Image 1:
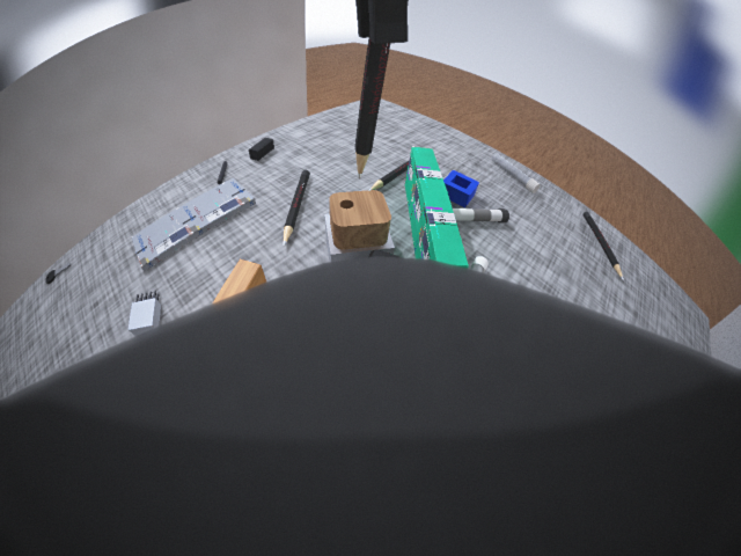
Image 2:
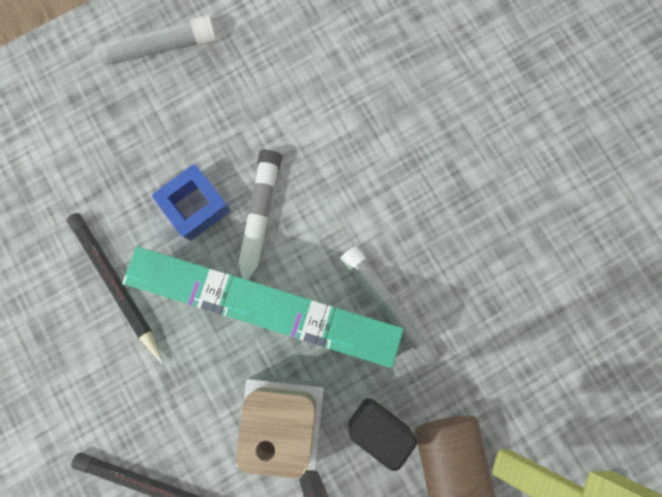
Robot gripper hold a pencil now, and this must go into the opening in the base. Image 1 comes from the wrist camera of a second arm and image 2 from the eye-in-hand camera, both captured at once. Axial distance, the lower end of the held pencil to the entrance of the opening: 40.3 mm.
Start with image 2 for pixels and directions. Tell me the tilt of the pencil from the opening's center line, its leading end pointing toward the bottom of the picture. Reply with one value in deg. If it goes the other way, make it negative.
0

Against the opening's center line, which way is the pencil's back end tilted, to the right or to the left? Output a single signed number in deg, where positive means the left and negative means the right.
-8

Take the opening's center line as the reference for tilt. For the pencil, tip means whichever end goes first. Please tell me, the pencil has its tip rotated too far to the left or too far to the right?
Too far to the left.

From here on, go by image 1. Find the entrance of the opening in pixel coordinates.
(346, 204)

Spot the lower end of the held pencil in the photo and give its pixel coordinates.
(359, 178)

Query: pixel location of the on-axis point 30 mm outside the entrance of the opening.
(347, 171)

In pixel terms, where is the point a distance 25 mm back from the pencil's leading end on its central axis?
(363, 146)

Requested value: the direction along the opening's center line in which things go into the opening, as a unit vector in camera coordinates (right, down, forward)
[-0.07, 0.59, 0.80]

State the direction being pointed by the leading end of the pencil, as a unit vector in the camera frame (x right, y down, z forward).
[-0.12, 0.47, 0.87]

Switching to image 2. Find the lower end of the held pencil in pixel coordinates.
(306, 468)

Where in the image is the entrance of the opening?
(265, 450)

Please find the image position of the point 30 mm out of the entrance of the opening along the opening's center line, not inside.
(257, 464)

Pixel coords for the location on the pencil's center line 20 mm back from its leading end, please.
(310, 479)

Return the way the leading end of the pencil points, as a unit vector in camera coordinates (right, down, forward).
[-0.14, 0.15, 0.98]

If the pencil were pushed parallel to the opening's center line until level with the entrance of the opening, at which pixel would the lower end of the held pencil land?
(310, 449)

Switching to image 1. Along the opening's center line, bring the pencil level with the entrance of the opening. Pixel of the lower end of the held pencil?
(356, 225)
